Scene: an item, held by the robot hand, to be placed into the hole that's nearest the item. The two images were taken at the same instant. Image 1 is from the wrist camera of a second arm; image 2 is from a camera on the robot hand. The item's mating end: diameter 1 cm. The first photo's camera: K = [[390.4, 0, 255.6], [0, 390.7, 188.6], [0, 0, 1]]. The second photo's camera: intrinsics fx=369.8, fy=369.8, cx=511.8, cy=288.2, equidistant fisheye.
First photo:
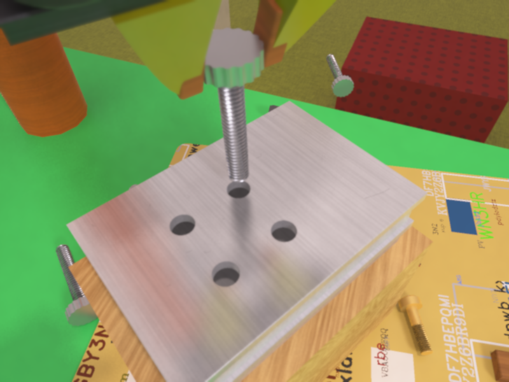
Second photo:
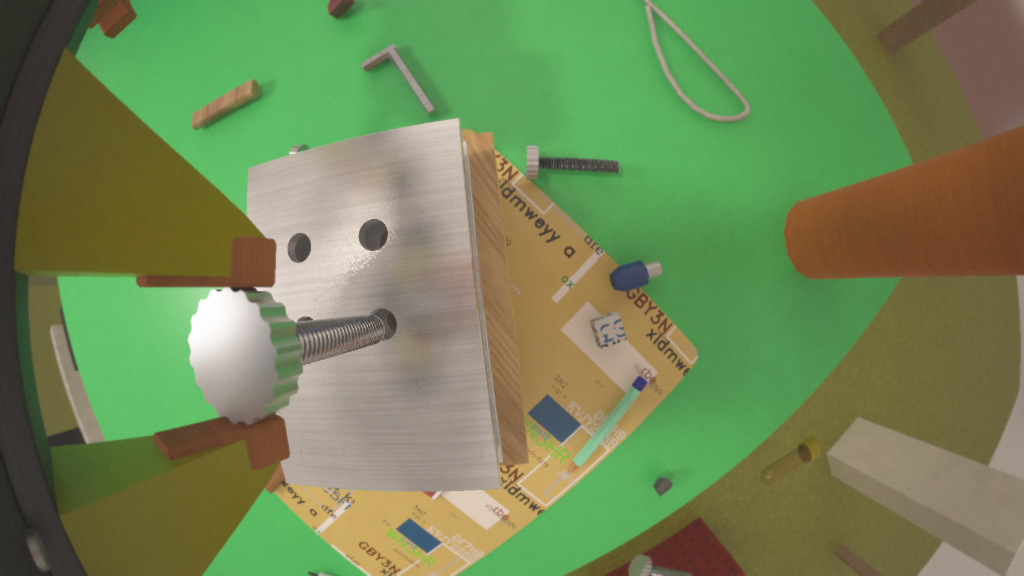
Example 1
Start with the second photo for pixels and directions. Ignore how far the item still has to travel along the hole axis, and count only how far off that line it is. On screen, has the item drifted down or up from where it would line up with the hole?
Down
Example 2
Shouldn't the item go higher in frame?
Yes
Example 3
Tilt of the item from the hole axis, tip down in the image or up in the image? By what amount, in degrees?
2° down
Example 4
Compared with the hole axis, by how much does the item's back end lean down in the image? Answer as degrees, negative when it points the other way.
-2
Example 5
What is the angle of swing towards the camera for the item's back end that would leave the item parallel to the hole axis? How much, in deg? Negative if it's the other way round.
2
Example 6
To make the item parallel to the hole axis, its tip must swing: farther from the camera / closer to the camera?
farther
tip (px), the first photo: (238, 174)
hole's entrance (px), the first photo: (238, 189)
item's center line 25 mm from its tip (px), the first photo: (235, 135)
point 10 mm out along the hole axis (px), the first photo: (237, 174)
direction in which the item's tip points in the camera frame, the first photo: [0.02, 0.62, 0.78]
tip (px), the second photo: (371, 329)
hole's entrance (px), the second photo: (381, 324)
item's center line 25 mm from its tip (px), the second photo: (334, 336)
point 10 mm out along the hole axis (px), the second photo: (370, 327)
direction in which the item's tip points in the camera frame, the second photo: [0.04, 0.02, 1.00]
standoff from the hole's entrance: 0.010 m
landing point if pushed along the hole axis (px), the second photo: (382, 326)
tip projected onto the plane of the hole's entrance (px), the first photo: (239, 188)
